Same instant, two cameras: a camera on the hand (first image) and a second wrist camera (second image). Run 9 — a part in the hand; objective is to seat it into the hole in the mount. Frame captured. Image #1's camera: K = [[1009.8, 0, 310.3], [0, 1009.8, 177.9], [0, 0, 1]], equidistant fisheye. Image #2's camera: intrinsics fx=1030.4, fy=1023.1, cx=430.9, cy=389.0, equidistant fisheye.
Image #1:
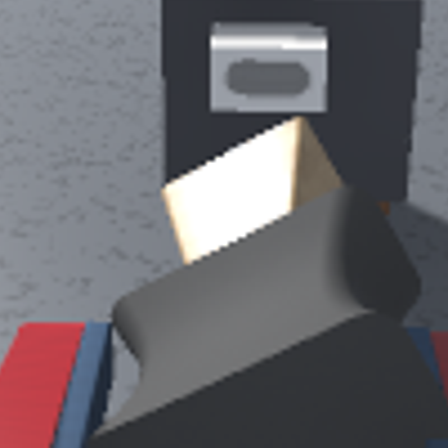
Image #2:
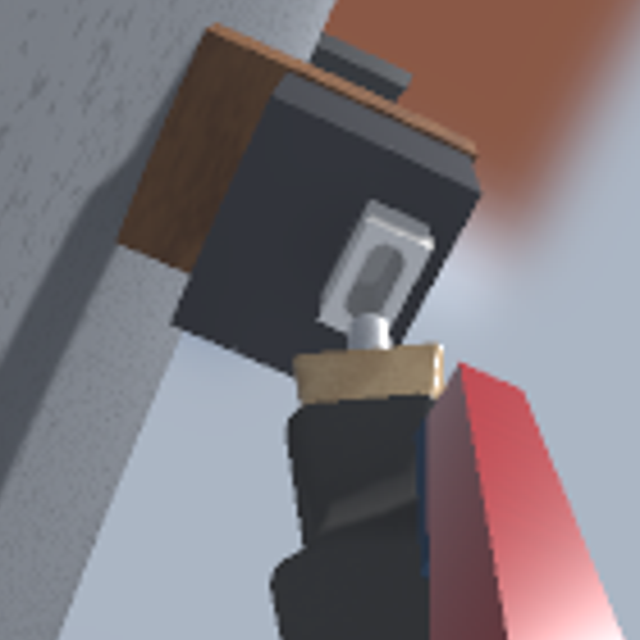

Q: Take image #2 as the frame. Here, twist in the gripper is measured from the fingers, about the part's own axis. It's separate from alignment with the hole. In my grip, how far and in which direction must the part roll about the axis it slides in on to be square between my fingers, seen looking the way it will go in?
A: 30.6° clockwise

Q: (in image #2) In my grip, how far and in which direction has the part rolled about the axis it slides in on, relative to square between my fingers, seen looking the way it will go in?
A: 30.6° counterclockwise

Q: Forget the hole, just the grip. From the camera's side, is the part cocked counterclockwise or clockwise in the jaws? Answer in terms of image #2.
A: counterclockwise

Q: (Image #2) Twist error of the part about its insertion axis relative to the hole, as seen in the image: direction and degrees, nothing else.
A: counterclockwise 30.6°

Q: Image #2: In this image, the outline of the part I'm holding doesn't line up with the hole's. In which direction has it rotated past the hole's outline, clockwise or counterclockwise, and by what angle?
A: Counterclockwise, 30.6°.

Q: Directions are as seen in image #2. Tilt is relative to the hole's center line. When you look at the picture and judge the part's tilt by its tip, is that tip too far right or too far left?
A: The tip is too far left.
